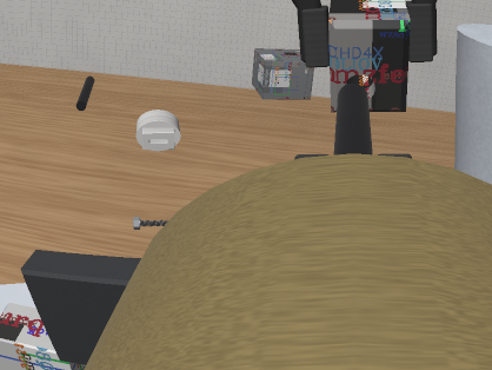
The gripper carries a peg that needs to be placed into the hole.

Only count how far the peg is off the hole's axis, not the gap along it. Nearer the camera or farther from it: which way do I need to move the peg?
Nearer the camera.
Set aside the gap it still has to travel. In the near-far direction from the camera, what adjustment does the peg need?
Move it nearer the camera.
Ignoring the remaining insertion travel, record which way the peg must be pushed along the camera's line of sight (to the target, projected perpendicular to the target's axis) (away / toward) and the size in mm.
Toward, 2 mm
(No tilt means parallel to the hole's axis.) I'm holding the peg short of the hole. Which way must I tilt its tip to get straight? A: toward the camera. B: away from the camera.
A
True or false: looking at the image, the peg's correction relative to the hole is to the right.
True
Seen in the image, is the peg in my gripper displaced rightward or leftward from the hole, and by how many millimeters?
Leftward, 2 mm
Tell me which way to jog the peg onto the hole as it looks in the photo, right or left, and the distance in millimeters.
Right, 2 millimeters
